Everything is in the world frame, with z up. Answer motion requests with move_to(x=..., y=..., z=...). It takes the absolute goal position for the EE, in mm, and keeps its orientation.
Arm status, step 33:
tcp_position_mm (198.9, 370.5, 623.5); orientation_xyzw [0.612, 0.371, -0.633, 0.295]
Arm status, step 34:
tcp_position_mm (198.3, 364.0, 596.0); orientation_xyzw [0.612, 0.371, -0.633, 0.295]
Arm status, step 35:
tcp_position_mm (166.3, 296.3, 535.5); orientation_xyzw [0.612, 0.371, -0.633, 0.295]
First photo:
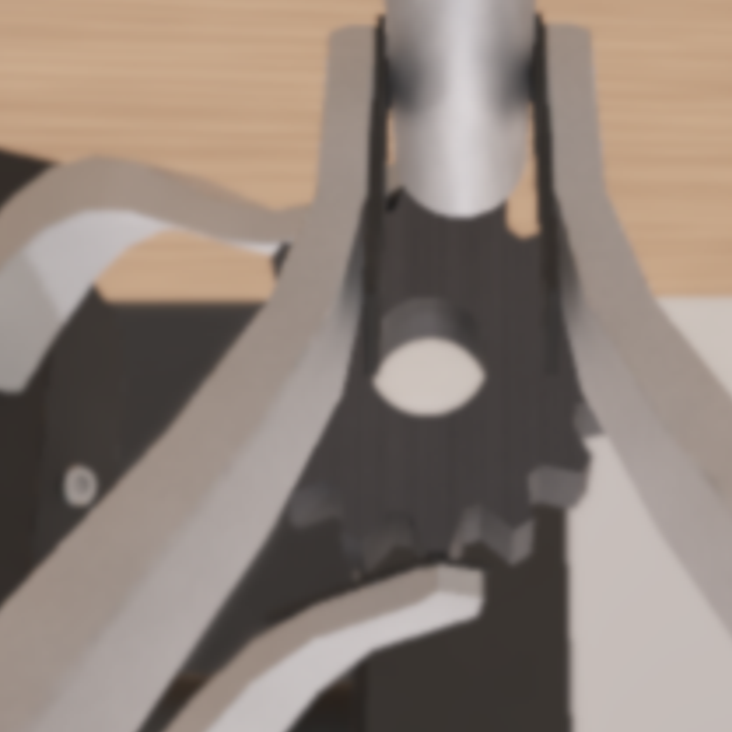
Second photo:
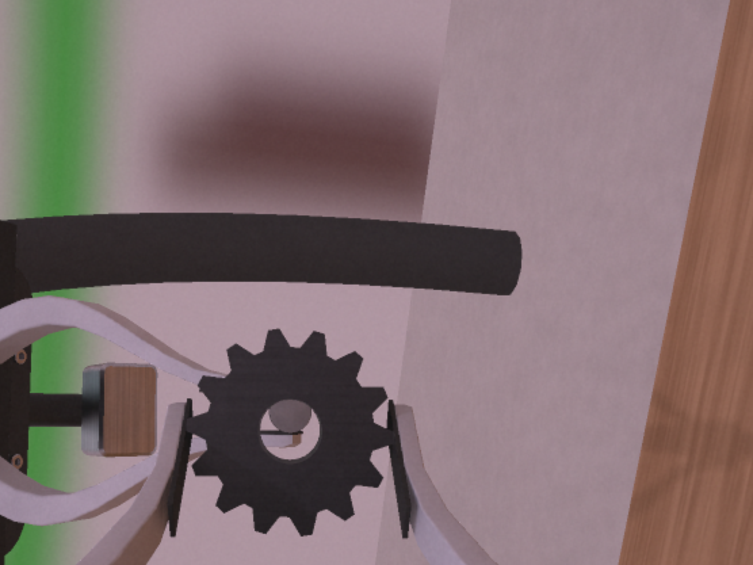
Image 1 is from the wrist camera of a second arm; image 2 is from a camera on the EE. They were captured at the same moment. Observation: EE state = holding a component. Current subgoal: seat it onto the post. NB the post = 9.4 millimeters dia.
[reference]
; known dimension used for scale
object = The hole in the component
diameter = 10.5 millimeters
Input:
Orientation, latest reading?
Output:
[0.612, 0.371, -0.633, 0.295]
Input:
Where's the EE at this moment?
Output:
(166.3, 296.3, 535.5)
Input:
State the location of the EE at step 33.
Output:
(198.9, 370.5, 623.5)
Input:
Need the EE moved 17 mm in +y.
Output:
move_to(x=166.3, y=313.3, z=535.5)
